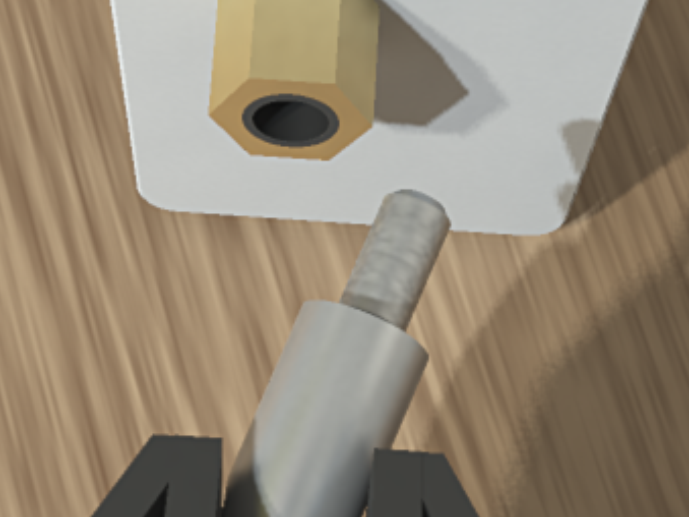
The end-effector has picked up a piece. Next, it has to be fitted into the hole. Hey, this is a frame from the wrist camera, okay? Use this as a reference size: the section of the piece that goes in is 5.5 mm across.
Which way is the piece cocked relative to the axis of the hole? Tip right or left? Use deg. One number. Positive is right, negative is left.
20
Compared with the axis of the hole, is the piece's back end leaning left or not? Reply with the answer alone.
Yes
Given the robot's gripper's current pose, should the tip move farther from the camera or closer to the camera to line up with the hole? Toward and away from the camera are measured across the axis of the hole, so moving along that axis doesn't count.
Farther
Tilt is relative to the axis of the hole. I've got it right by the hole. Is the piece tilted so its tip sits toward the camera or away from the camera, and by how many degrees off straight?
Tip toward the camera, 8°
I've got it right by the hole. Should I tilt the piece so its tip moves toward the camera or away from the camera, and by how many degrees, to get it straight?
Tip away from the camera, 8°
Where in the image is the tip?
(421, 202)
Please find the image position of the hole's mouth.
(290, 121)
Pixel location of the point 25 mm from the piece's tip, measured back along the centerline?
(292, 502)
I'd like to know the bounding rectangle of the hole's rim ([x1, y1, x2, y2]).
[252, 99, 328, 141]
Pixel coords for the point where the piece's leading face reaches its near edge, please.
(421, 192)
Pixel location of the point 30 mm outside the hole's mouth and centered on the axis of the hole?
(266, 473)
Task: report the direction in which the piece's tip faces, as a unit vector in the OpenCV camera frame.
[0.39, -0.91, 0.11]
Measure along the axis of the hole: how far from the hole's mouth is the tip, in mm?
9.6 mm
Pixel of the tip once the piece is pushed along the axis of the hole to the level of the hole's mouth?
(426, 90)
